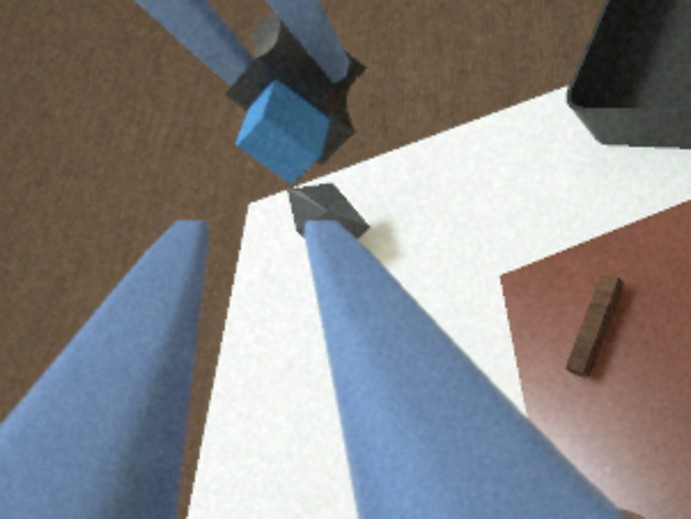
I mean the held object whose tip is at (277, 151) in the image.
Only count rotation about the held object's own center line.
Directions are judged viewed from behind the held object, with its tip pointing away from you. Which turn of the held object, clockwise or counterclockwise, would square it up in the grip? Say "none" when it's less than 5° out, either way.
Counterclockwise
